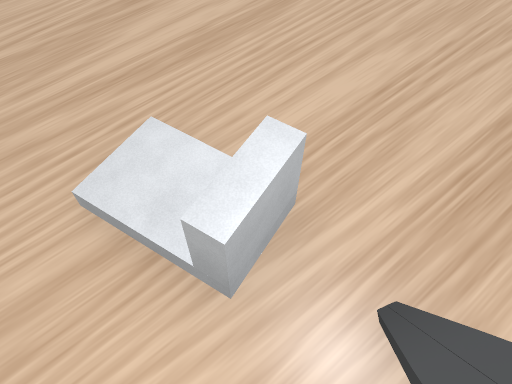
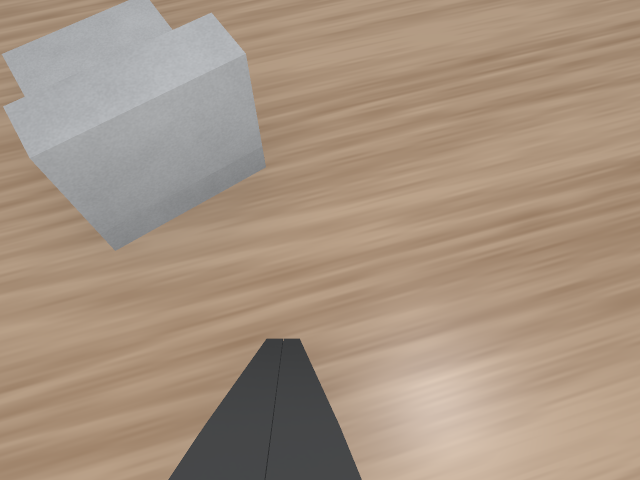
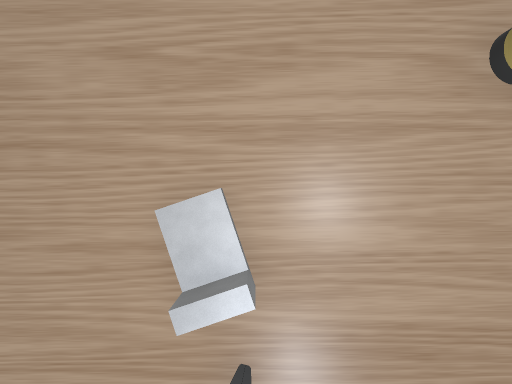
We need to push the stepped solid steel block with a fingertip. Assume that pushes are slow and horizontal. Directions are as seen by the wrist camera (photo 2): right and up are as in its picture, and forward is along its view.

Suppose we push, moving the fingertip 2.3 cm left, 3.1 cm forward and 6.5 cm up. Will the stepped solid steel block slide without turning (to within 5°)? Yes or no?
No

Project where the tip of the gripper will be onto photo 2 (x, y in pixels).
(221, 134)

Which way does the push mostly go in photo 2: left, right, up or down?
up

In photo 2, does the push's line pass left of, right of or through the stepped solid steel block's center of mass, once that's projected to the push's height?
Right of it
